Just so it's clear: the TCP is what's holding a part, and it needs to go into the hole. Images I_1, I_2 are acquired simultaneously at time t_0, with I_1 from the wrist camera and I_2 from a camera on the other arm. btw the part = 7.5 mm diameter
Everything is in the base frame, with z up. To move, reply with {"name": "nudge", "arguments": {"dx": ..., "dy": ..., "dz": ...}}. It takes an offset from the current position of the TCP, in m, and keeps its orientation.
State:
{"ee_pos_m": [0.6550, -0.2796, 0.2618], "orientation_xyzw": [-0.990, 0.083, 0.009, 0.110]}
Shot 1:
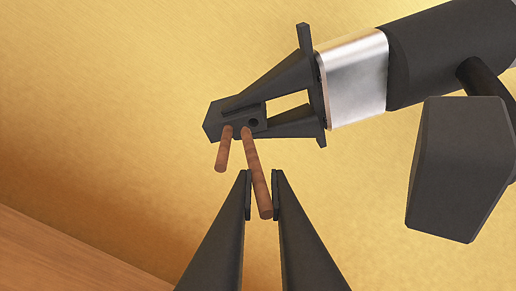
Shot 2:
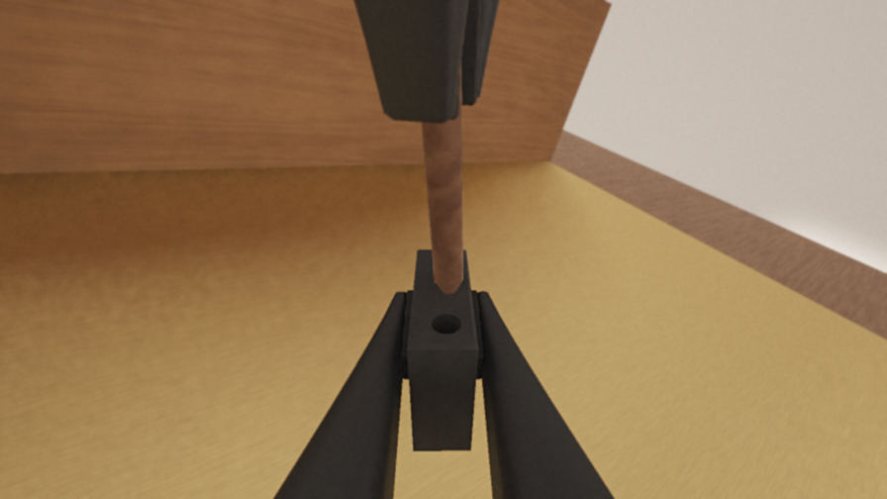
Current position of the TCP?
[0.6550, -0.2796, 0.2618]

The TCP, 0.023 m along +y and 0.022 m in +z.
{"name": "nudge", "arguments": {"dx": 0.0000, "dy": 0.0230, "dz": 0.0220}}
